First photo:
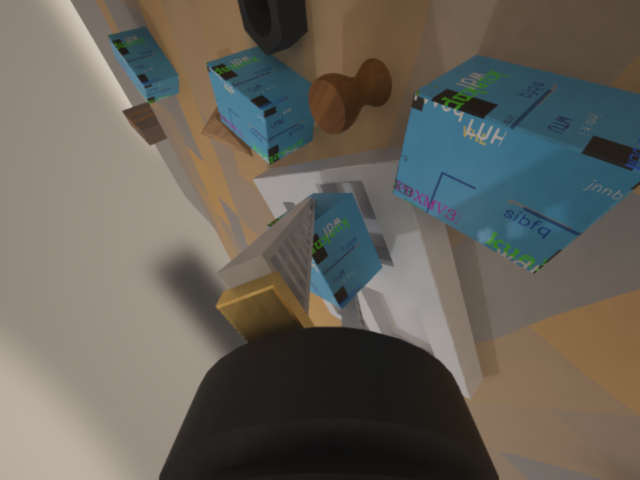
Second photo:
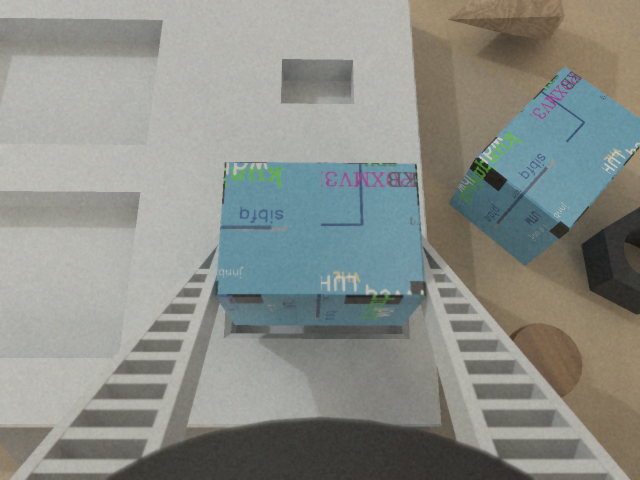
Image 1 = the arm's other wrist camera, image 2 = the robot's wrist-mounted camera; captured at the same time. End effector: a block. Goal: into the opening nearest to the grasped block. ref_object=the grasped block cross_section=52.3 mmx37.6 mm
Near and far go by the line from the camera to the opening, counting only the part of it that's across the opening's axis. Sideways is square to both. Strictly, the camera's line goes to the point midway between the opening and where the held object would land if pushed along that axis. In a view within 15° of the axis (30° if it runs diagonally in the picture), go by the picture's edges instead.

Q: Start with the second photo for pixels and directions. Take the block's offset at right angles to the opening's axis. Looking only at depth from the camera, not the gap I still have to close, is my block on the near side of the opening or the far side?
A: It's on the near side.

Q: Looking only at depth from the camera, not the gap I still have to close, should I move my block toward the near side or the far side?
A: Toward the far side.

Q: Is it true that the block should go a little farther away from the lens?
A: Yes
